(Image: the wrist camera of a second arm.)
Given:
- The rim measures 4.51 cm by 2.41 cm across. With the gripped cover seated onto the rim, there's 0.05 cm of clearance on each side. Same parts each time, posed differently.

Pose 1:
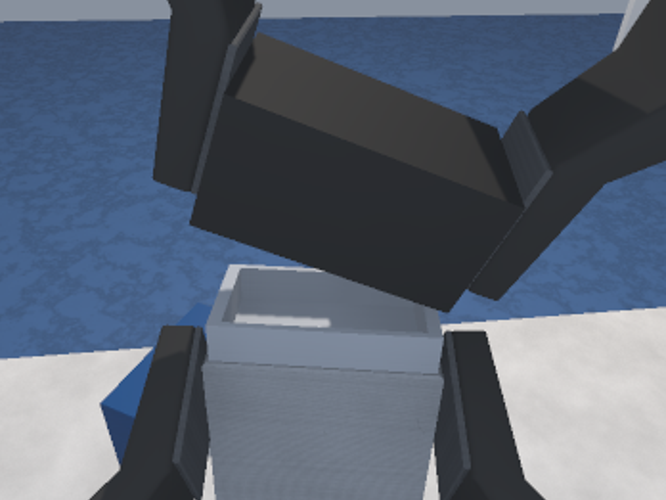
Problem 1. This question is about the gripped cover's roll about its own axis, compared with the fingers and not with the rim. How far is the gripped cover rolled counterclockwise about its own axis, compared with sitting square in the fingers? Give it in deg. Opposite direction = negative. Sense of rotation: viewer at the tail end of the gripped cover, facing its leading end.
0
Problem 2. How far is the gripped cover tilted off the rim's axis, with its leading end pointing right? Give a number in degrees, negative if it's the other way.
-19
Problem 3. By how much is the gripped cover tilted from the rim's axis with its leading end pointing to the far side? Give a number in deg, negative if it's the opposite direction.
11
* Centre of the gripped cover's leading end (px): (328, 225)
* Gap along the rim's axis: 13.6 mm

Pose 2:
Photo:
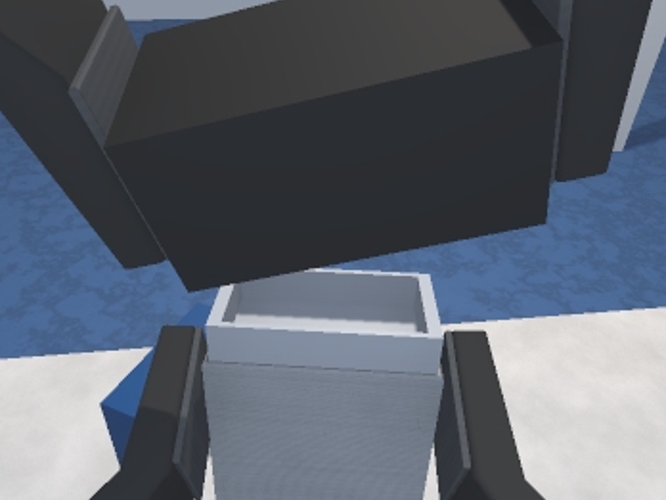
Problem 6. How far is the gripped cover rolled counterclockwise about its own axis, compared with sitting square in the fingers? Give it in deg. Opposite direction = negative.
0
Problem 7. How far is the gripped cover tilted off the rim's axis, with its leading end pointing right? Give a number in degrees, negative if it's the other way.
13
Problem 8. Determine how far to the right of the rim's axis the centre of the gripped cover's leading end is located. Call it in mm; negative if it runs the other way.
3.5
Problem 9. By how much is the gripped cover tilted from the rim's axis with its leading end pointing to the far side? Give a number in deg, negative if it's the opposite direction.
17
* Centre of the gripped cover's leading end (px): (350, 194)
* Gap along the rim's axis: 28.9 mm

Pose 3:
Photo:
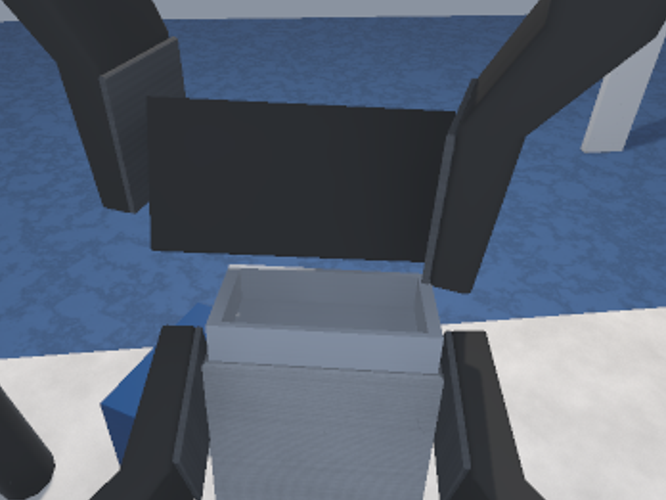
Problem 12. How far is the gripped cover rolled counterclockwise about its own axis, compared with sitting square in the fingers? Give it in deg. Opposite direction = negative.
19
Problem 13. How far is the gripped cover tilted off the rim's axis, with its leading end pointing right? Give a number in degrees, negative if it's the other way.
-1
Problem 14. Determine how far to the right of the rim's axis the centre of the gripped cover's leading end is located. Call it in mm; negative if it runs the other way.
-6.2
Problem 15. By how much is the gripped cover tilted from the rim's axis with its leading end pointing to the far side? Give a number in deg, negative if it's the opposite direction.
-15
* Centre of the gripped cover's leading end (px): (297, 240)
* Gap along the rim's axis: 11.4 mm

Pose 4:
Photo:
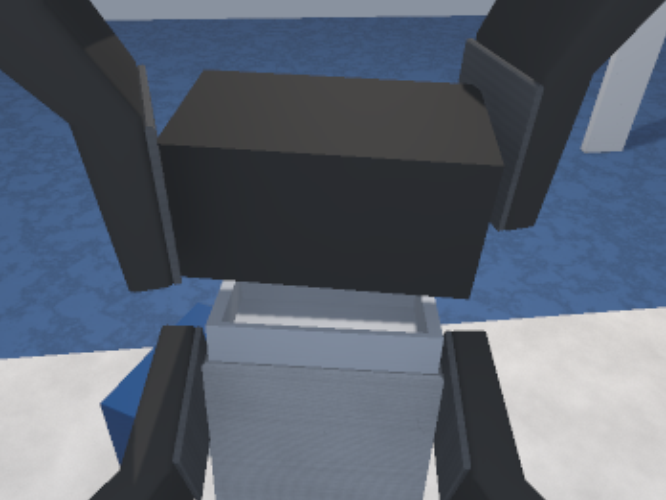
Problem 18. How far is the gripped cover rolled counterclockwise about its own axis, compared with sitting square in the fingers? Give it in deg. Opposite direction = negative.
-22
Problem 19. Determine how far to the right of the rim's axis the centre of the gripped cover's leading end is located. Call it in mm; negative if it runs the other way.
-0.1
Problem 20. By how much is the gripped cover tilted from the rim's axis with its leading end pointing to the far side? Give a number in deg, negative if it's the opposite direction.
10
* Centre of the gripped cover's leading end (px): (327, 238)
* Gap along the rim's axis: 13.8 mm

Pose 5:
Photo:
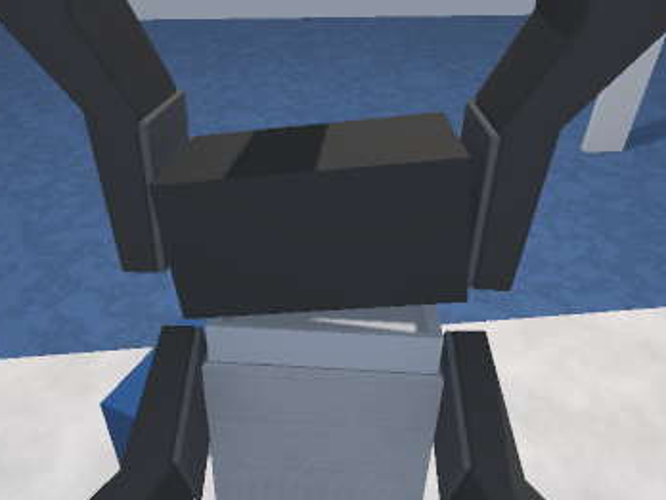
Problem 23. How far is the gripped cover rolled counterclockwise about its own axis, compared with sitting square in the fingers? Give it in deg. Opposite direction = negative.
0
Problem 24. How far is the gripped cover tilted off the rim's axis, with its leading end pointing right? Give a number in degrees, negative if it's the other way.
8
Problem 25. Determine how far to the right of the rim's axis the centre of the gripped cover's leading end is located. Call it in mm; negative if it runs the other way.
-0.3
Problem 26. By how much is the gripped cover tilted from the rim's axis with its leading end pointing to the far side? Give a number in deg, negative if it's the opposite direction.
-2
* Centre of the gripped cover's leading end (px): (325, 271)
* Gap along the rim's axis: 6.2 mm

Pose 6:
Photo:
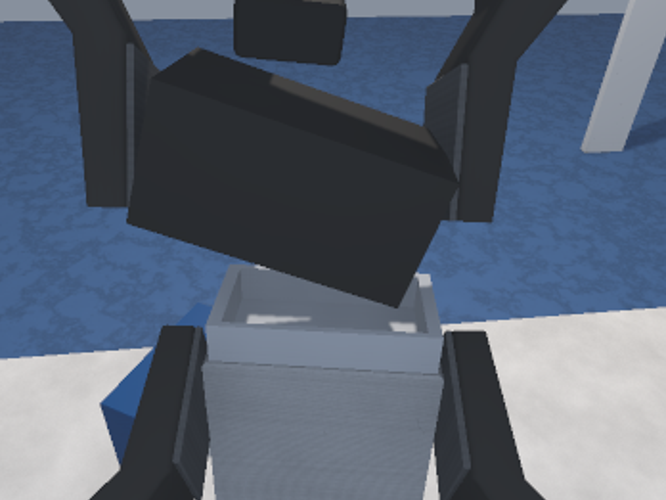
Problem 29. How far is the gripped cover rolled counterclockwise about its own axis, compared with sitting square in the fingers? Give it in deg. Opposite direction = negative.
-6
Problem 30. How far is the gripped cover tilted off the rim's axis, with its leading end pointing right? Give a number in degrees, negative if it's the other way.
-17
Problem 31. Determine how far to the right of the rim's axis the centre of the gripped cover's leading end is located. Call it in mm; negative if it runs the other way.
-10.6
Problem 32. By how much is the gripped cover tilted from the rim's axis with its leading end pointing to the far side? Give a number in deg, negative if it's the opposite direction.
1
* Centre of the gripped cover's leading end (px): (275, 231)
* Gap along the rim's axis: 12.8 mm

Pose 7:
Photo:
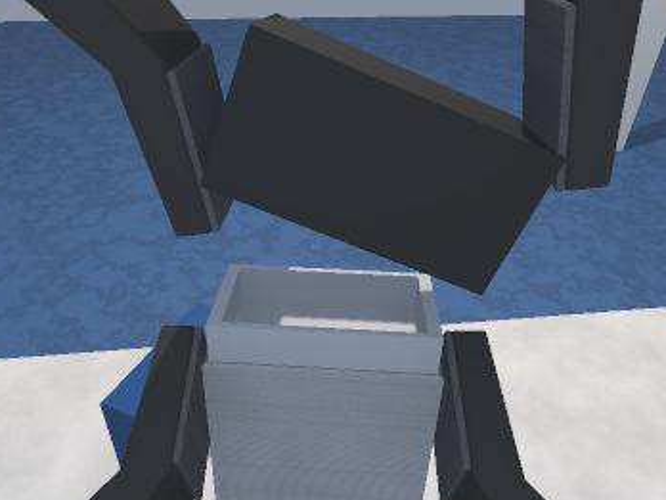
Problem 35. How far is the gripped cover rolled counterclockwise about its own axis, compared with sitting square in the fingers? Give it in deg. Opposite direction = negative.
1
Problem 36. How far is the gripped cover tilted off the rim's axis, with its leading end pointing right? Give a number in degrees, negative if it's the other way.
-20
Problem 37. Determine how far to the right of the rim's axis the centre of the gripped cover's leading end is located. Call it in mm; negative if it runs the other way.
3.2
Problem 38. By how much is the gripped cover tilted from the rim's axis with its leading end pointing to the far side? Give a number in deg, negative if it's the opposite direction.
-3
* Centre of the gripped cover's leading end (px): (346, 211)
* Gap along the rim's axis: 19.5 mm
